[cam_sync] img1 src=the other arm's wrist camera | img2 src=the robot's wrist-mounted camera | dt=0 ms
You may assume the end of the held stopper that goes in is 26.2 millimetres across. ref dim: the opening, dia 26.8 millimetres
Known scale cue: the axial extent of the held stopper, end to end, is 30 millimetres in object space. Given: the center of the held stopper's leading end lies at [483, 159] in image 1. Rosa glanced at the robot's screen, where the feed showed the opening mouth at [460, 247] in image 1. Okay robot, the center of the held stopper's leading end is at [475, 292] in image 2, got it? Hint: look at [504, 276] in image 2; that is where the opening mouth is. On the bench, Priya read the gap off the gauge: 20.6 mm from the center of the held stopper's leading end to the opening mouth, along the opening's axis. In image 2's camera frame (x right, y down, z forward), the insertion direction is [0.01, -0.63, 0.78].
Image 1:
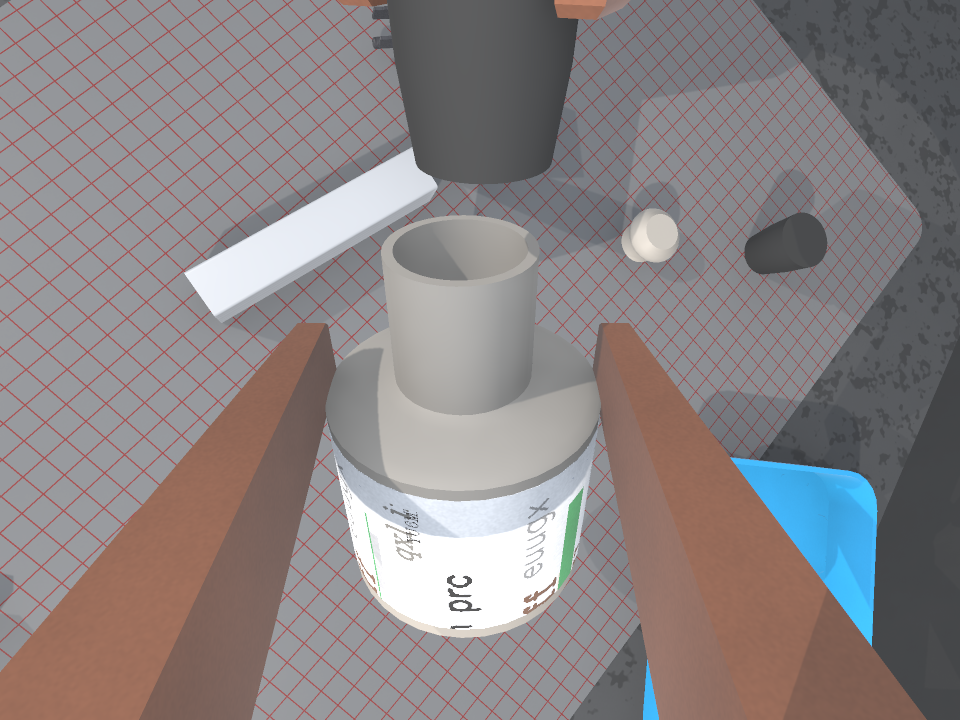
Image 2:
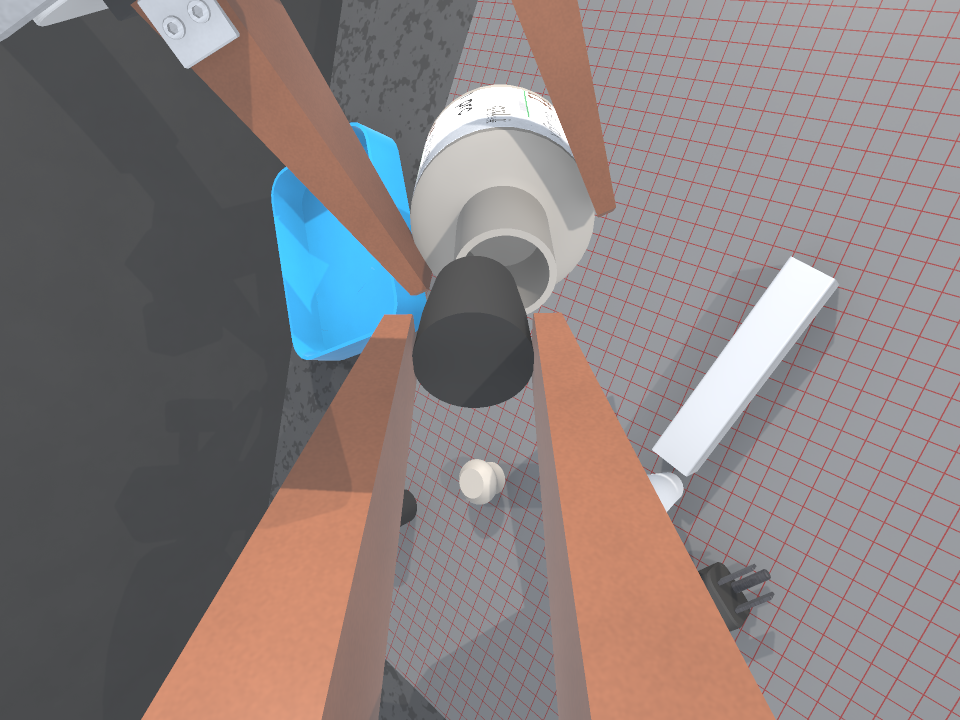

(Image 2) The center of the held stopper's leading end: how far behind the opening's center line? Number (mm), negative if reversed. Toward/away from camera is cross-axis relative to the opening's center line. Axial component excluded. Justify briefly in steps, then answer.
Image 2: leading end at [475, 292], opening at [504, 276]
Image 1: leading end at [483, 159], opening at [460, 247]
Let g be the gap along the axis, d the offset away from image 2's camera, and s the offset to the right in image 2
s ≈ -8.4 mm
In image 2 it looks 3.9 mm out along the axis: 0.51 g + 0.86 d + 0.04 s = 3.9
In image 1 it looks 13.9 mm out along the axis: 0.9 g + 0.39 d + 0.2 s = 13.9
Solving: g = 20.4 mm, d = -7.2 mm
So: -7.2
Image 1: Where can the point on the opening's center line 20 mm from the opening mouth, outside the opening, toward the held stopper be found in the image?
[458, 144]
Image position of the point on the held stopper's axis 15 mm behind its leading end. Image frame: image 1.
[483, 57]
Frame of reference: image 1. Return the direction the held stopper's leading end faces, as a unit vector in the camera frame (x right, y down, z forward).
[0.00, 0.80, 0.60]
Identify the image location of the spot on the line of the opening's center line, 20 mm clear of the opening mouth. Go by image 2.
[506, 314]
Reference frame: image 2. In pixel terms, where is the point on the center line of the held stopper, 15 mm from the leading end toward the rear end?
[474, 325]
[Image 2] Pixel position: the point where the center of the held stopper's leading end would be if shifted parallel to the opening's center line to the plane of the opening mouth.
[476, 255]
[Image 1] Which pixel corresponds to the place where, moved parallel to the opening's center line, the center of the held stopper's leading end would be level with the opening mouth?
[483, 271]
